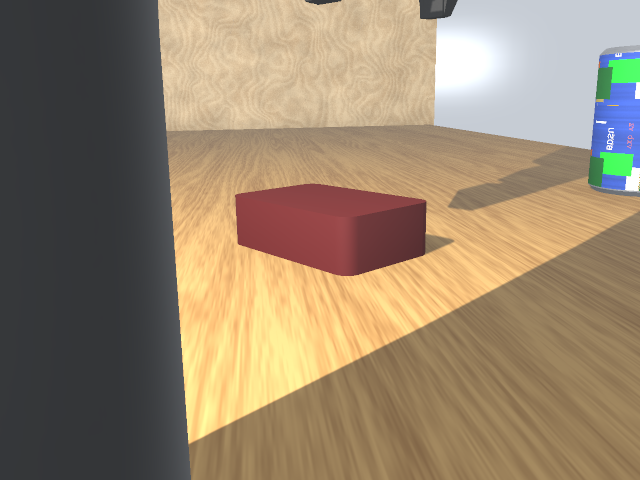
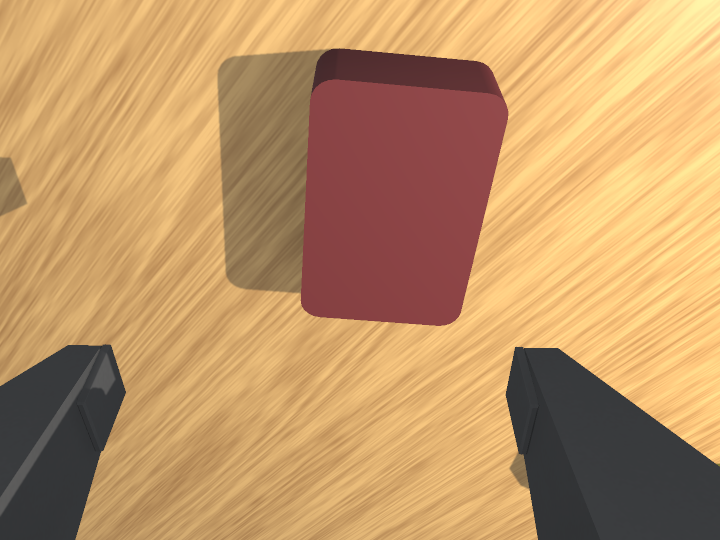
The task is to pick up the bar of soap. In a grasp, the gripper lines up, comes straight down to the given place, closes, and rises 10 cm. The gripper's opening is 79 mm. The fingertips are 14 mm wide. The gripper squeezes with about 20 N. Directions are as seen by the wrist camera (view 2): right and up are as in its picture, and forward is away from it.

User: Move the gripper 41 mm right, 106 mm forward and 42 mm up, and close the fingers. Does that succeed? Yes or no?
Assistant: No

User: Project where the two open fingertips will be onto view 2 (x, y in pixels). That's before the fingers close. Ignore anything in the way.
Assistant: [338, 208] and [554, 209]
